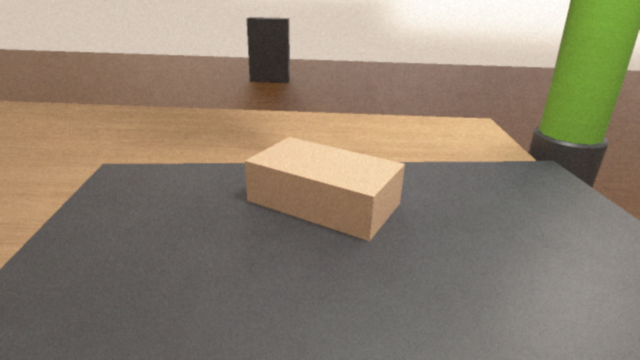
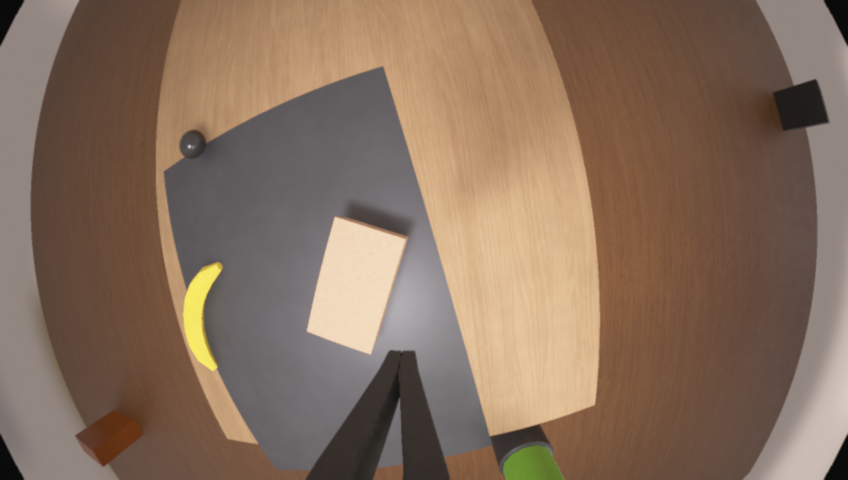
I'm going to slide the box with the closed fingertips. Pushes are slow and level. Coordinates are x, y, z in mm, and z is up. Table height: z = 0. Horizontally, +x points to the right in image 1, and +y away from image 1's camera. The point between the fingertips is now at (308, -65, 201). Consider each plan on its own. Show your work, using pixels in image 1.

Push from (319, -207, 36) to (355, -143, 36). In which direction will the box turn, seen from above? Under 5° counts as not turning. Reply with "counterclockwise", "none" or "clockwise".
Center of mass: (324, 182)
Path: (358, 212) to (391, 177)
Looking along the push, its line passes 61 mm right of the center of mass.
Pushing on the right turns it counterclockwise.
Answer: counterclockwise

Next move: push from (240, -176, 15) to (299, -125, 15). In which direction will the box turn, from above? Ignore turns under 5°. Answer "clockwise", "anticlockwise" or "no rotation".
Center of mass: (324, 182)
Path: (264, 212) to (329, 186)
The line of the push goes through the center of mass.
That leaves almost no lever to turn it.
Answer: no rotation

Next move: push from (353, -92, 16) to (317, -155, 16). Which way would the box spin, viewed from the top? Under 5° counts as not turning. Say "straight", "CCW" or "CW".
Center of mass: (324, 182)
Path: (379, 173) to (350, 201)
Looking along the push, its line passes 34 mm left of the center of mass.
Pushing on the left turns it clockwise.
Answer: CW

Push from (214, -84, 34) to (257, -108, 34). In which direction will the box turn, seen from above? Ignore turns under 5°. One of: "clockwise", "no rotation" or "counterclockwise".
Center of mass: (324, 182)
Path: (250, 151) to (288, 161)
The line of the push goes through the center of mass.
That leaves almost no lever to turn it.
Answer: no rotation
